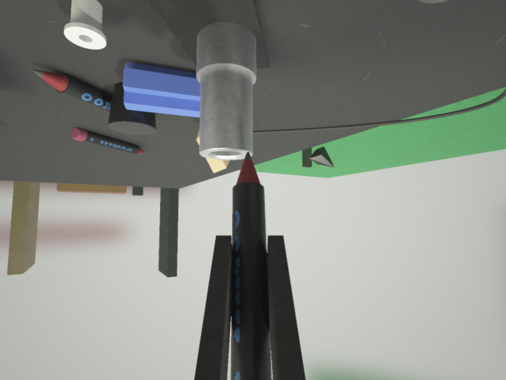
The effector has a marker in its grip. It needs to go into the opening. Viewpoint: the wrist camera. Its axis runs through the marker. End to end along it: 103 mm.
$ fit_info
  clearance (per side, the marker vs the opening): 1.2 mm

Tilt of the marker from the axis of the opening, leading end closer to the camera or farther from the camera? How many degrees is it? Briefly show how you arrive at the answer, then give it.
If it were straight, the marker would be seen about 77° from end-on
It's seen about 59° from end-on
Its tail end leans 77 - 59 = 18° closer to the camera, so its leading end points farther from the camera
So: Farther, 18°
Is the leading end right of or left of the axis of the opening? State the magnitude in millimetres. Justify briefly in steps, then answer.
Leading end at [247, 152], opening at [226, 155]
Gap along the axis ≈ 2.2 mm
Pushed straight in, it lands at [247, 148]
Its miss has a component of 21.6 px right
Scale that way ≈ 2.06 px/mm
Offset = 21.6 / 2.06 = 10.5 mm
So: Right, 10.5 mm
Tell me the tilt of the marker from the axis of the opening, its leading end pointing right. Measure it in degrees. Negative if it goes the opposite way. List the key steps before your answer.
Leading end at [247, 152]
50 mm back along its center line: [249, 264]
If it were straight, that would be at [248, 264]
The difference has a component of 0.2 px left
At about 2.41 px/mm, that's 0.2 / 2.41 = 0.1 mm
Its tail end leans asin(0.1 / 50) = 0° that way
So: 0
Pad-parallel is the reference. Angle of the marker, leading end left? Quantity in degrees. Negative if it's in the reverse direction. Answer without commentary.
1
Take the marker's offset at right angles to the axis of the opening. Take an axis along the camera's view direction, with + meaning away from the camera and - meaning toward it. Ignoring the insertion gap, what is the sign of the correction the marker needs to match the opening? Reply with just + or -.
+
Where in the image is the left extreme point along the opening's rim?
[210, 154]
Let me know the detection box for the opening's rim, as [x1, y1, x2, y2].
[210, 151, 241, 158]
